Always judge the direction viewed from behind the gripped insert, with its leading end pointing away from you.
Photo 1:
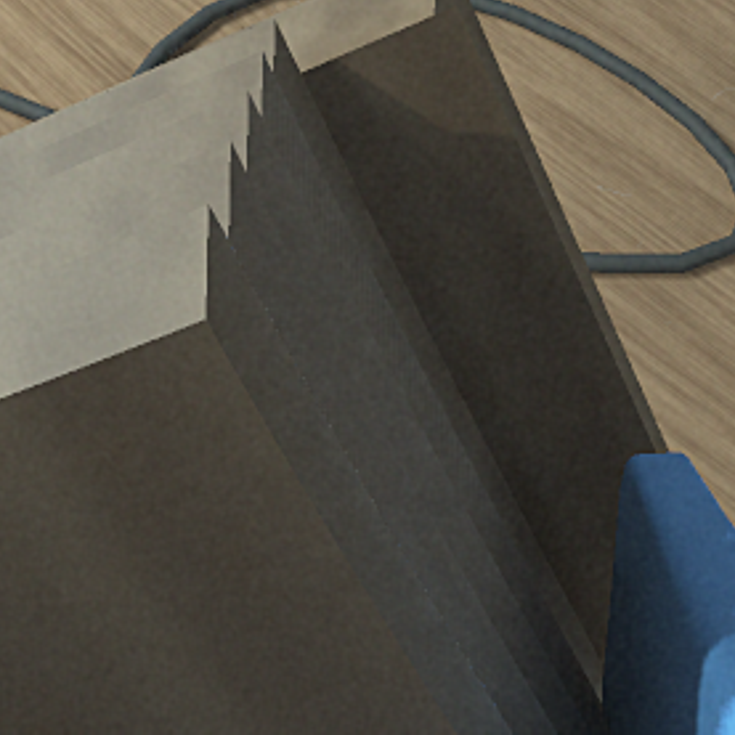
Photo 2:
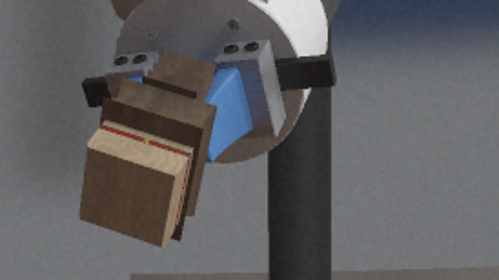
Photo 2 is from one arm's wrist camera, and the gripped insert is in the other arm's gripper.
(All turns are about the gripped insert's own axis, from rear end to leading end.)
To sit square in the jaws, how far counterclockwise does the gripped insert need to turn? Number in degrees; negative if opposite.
-24
